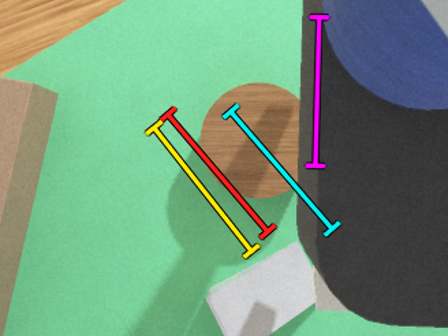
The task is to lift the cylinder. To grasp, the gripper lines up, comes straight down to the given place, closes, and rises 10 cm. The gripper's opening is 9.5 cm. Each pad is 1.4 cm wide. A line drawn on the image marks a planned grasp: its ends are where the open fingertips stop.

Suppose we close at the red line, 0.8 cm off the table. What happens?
It slips out as the fingers close.
